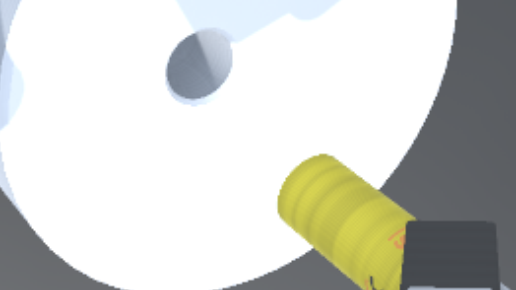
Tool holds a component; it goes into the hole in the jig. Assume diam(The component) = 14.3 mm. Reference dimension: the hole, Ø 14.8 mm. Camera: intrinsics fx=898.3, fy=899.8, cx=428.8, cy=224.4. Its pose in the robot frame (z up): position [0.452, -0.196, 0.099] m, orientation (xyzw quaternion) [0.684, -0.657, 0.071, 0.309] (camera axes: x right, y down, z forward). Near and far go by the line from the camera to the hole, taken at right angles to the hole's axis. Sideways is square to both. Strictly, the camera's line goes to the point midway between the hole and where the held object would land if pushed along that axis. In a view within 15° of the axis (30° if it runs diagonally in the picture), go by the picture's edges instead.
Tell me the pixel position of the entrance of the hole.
(203,67)

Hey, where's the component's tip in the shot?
(308,189)

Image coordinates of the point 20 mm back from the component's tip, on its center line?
(384,250)

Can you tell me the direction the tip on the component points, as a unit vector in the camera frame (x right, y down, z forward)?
[-0.69, -0.51, 0.52]

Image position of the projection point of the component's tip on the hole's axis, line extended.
(321,166)

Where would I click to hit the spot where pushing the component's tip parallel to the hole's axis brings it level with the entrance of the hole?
(192,88)

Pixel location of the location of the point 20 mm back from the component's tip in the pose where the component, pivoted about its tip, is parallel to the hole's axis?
(380,251)

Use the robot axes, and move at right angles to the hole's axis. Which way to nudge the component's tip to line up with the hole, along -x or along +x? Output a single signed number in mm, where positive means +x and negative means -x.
4.3

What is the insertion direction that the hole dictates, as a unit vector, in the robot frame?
[0.25, 0.25, -0.94]

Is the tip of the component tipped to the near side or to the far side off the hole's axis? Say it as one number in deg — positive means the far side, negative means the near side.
-2

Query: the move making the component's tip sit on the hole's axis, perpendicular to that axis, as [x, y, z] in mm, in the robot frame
[4.3, -1.7, 0.7]

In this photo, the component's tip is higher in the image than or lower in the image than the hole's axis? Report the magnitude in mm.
Lower, 4.5 mm

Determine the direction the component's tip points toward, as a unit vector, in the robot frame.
[0.24, 0.29, -0.93]
